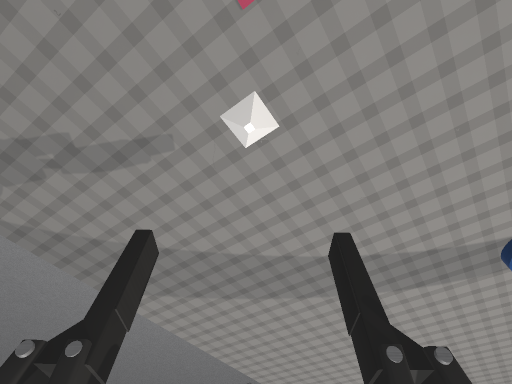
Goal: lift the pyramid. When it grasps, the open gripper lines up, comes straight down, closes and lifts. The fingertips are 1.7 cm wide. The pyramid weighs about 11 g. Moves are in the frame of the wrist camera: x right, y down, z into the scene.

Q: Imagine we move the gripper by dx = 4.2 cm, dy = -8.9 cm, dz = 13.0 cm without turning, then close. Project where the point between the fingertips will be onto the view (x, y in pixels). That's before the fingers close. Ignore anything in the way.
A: (292, 126)

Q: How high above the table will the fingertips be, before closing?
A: 1.1 cm

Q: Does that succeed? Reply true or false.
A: false

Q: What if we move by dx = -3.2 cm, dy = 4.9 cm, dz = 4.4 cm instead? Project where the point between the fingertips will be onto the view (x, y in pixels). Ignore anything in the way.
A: (197, 305)

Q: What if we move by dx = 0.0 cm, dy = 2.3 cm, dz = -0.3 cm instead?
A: (242, 292)
